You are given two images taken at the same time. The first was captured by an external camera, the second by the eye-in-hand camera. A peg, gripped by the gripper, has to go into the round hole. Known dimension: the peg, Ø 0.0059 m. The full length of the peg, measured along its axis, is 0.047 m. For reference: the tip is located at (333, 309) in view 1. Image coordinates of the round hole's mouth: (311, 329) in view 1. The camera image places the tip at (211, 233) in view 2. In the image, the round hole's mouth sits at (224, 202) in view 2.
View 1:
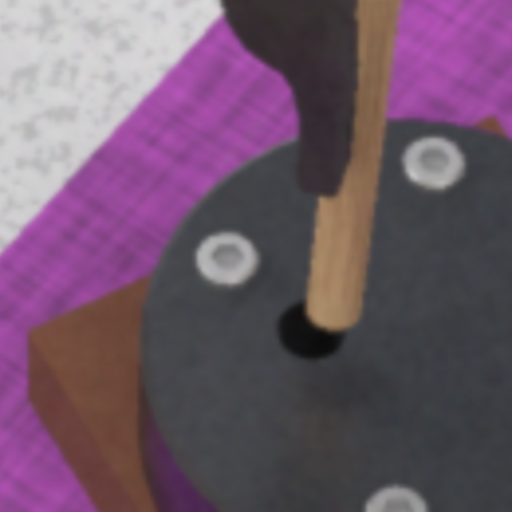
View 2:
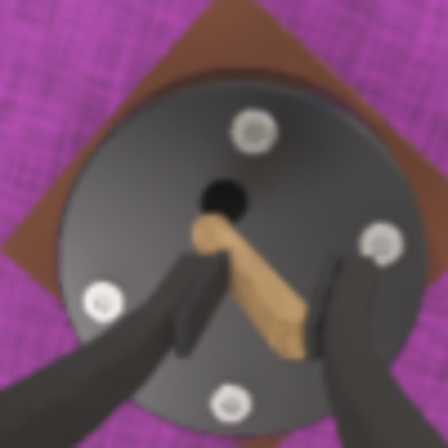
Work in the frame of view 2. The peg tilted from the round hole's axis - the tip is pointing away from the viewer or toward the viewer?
Away
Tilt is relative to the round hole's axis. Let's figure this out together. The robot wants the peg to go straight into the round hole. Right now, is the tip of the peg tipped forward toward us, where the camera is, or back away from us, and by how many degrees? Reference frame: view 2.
Back away from us, 5 degrees.
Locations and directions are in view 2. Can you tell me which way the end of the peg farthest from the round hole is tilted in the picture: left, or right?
Right
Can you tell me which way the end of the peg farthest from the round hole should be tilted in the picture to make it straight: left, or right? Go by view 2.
Left
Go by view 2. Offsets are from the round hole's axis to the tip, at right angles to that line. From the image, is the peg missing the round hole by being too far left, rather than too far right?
Yes
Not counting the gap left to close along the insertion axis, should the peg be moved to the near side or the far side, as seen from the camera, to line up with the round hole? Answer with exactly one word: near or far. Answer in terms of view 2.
near
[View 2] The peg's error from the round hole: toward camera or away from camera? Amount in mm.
Away from camera, 2.9 mm.
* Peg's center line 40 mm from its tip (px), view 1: (368, 33)
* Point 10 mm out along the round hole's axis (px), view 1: (316, 282)
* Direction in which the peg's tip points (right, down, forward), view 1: [-0.05, 0.75, 0.66]
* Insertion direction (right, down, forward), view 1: [-0.01, 0.57, 0.82]
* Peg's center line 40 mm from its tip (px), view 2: (278, 314)
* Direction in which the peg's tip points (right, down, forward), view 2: [-0.43, -0.17, 0.89]
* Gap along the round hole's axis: 8.3 mm
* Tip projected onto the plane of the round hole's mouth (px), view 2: (213, 218)
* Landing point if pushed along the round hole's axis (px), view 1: (329, 349)
